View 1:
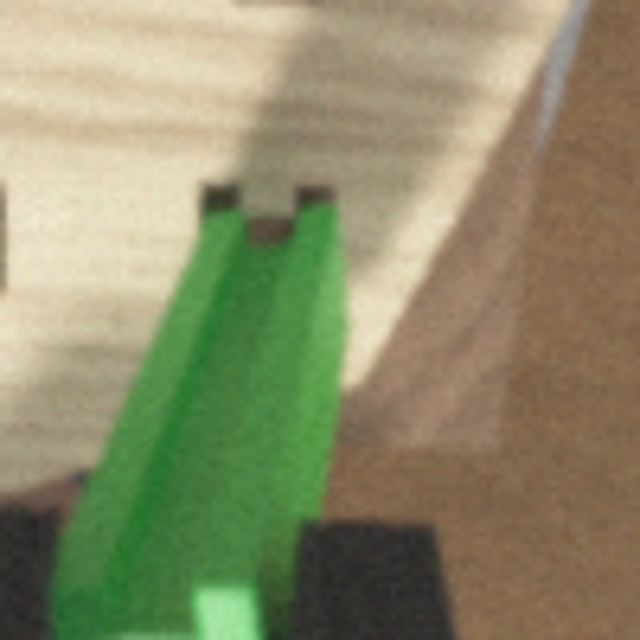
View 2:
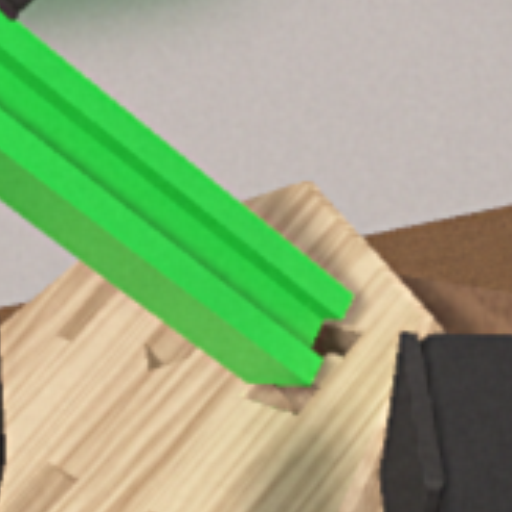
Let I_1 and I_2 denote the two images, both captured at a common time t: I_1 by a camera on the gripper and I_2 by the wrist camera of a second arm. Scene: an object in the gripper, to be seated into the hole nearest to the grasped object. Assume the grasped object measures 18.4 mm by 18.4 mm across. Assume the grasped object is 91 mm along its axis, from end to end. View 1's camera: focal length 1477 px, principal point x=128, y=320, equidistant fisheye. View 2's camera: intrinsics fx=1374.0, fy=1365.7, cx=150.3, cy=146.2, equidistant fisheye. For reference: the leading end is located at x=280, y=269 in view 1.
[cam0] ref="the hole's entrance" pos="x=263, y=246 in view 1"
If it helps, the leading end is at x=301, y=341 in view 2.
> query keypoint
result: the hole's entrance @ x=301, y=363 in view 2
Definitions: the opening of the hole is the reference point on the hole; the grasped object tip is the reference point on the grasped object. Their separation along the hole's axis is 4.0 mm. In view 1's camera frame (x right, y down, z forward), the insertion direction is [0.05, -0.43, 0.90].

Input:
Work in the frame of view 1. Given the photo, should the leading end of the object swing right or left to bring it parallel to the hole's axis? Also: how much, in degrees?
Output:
9° left
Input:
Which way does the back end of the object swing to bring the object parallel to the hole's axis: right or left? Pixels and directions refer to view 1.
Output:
right
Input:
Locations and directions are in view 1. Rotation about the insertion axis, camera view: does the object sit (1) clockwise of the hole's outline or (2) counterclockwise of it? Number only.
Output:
2
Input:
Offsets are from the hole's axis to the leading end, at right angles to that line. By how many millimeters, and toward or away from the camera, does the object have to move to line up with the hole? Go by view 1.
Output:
2.1 mm toward the camera.
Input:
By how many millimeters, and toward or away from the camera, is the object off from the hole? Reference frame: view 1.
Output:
2.1 mm away from the camera.
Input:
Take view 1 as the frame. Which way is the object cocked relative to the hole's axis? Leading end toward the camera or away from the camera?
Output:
away
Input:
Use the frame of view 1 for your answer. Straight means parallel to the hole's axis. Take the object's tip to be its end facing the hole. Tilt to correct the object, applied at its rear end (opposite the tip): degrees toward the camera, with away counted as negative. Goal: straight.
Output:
-2°
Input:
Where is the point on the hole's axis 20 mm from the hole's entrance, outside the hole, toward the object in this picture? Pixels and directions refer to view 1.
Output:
x=268, y=306
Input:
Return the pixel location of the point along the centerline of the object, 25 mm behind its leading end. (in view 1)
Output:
x=257, y=346
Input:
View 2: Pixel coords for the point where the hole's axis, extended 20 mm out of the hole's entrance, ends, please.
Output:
x=233, y=290
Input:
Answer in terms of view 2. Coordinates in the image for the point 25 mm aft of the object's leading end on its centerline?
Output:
x=201, y=264
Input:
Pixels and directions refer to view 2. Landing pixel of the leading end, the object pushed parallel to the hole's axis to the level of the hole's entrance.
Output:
x=314, y=355
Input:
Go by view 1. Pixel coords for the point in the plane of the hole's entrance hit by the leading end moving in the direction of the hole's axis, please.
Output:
x=278, y=258
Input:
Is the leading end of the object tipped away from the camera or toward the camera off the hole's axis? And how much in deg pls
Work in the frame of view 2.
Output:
2° away
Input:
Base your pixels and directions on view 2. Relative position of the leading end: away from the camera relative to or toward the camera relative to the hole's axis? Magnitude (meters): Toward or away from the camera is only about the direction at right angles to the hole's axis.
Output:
0.0011 m toward
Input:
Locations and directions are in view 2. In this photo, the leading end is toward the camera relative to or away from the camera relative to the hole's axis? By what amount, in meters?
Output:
0.0011 m toward
